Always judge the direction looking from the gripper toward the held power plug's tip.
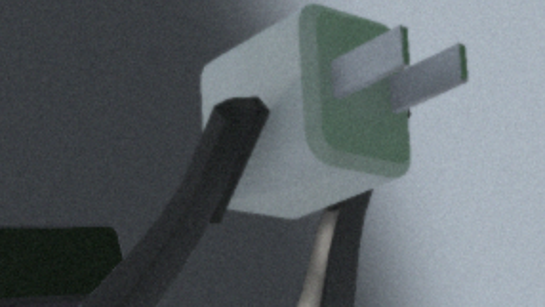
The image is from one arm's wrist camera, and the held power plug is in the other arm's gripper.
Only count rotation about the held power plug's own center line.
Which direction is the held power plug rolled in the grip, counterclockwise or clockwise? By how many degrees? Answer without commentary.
Counterclockwise, 12 degrees
